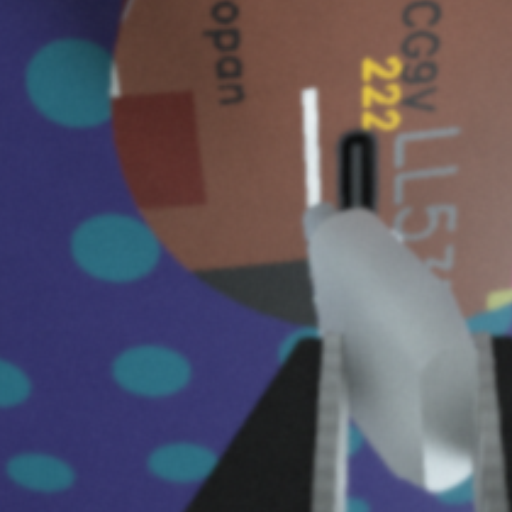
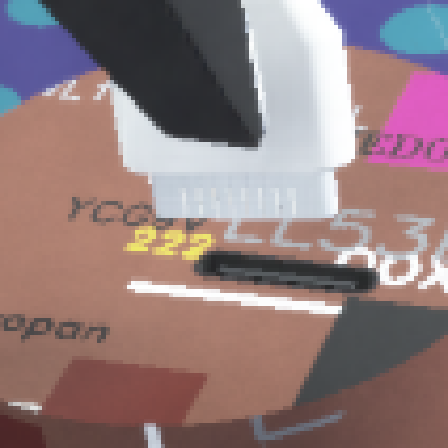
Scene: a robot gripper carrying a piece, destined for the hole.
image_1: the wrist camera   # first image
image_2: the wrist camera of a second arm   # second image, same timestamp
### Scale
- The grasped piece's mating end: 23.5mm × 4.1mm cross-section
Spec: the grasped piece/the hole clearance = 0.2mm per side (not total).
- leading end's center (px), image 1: (326, 278)
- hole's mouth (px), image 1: (357, 202)
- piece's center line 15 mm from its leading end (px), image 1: (385, 349)
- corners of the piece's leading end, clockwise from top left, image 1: (300, 207), (332, 197), (349, 339), (321, 349)
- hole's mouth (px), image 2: (286, 272)
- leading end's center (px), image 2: (247, 213)
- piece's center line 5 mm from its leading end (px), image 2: (241, 175)
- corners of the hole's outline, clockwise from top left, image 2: (206, 252), (378, 271), (367, 293), (194, 272)
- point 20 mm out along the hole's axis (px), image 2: (264, 148)
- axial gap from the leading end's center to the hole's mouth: 14.9 mm
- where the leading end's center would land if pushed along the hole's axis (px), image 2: (264, 305)
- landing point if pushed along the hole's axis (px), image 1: (308, 205)
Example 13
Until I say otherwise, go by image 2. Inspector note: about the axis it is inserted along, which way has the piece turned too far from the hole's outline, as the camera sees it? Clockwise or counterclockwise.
counterclockwise
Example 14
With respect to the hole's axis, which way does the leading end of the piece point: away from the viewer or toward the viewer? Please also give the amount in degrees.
17° toward
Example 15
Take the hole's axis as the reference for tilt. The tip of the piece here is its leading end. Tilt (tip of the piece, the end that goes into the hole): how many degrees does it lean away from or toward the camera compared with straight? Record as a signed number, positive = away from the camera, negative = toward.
-17°
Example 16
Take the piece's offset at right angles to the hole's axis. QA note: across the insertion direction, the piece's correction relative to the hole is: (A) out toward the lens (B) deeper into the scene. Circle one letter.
B
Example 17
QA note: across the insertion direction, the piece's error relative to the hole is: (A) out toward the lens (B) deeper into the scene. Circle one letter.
A
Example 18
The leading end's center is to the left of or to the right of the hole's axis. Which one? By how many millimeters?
3.5 mm left
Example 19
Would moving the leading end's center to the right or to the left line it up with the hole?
right
